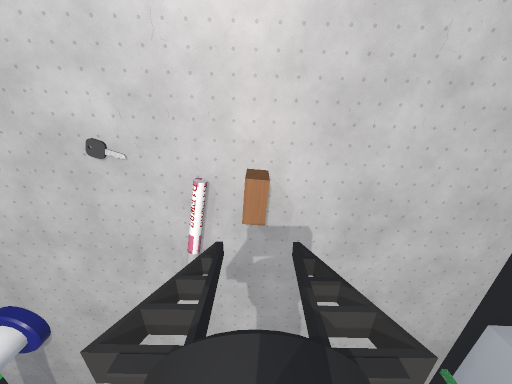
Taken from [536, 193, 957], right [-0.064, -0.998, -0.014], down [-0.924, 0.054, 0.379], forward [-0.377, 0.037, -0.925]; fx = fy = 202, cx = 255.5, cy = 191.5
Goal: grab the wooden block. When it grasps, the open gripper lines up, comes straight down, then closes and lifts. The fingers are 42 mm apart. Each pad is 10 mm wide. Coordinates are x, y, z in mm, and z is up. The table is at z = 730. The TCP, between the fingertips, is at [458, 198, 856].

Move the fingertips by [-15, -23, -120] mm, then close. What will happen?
A finger hits the wooden block on the way in.
